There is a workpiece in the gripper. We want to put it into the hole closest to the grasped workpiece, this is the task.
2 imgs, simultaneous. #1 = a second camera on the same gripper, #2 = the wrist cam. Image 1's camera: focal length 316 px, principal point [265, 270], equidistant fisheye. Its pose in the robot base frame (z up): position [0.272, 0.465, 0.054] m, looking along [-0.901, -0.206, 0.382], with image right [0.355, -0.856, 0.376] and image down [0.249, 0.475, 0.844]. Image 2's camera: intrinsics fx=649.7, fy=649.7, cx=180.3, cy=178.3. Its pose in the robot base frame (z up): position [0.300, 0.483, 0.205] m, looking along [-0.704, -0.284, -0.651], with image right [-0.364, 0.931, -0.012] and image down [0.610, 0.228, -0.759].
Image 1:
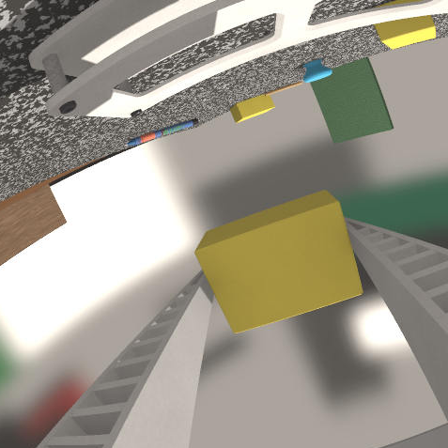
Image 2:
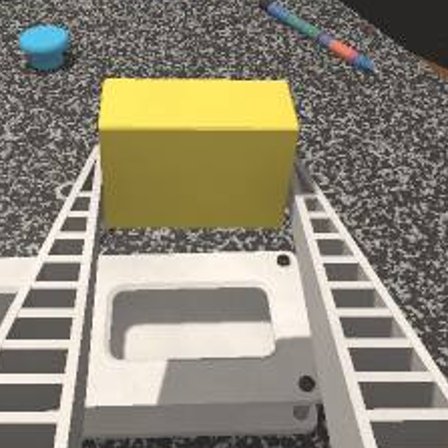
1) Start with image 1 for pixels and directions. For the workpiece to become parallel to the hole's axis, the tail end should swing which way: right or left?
Right

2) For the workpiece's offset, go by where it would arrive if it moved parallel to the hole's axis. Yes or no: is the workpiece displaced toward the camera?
Yes

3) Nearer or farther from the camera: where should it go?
farther
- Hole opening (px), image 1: [198, 59]
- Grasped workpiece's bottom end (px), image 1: [264, 217]
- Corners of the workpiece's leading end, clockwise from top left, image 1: [206, 231], [325, 189], [337, 201], [194, 250]
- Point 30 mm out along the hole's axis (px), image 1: [232, 137]
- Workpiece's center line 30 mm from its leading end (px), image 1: [291, 291]
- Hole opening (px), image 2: [191, 319]
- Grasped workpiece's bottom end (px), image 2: [192, 201]
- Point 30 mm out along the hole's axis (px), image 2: [191, 260]
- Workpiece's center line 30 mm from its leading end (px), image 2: [197, 115]
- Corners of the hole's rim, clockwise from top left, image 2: [113, 287], [266, 283], [277, 353], [108, 357]
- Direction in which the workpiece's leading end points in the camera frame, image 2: [-0.03, 0.76, 0.65]
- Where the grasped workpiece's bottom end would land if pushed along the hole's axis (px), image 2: [192, 327]
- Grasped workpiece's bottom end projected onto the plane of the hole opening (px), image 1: [194, 57]

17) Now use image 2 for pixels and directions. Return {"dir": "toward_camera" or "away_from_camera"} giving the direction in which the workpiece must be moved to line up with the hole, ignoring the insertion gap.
{"dir": "away_from_camera"}
